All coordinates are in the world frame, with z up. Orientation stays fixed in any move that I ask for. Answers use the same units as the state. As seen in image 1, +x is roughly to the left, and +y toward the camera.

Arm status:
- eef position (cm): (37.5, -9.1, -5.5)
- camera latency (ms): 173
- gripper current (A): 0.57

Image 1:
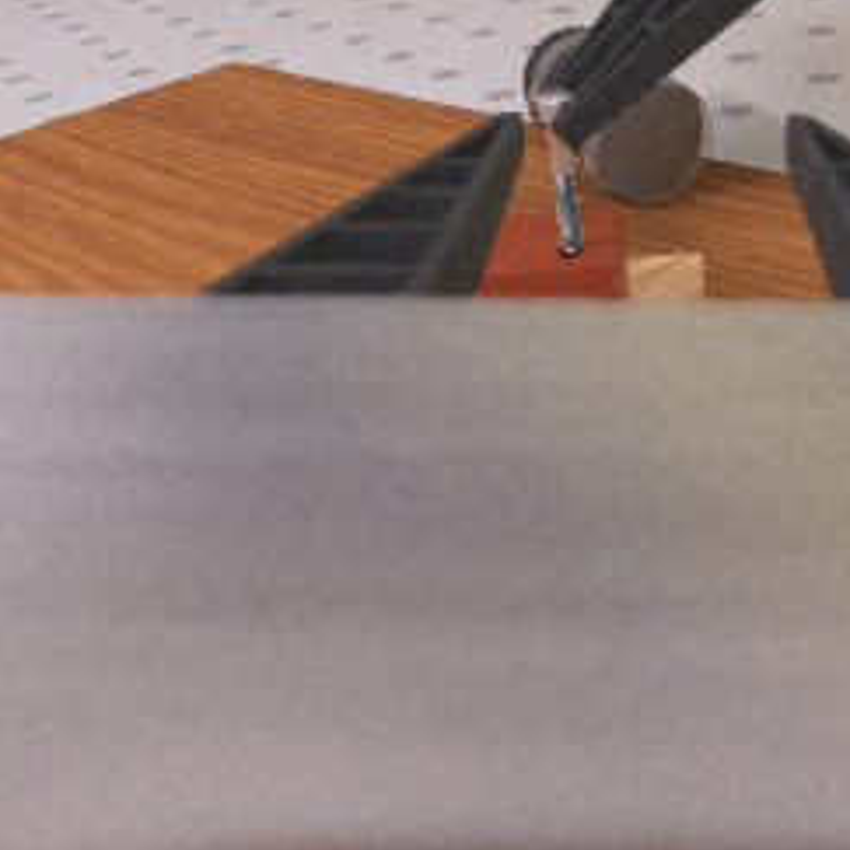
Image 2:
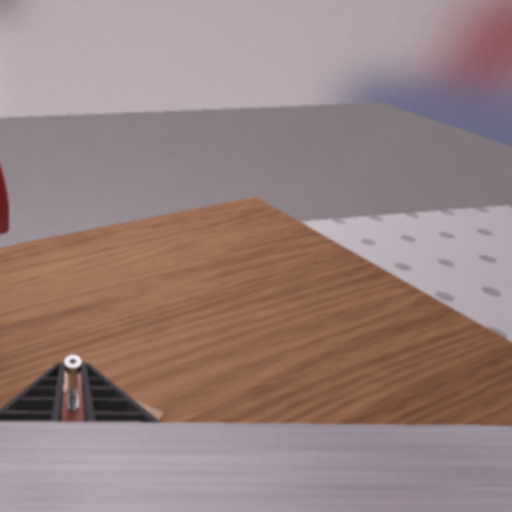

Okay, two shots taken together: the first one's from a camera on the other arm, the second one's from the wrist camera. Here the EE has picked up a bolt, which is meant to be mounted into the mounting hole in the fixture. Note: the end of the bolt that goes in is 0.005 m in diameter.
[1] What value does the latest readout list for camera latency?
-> 173 ms
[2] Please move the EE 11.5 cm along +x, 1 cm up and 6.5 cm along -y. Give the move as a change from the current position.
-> (11.5, -6.5, 1.0)
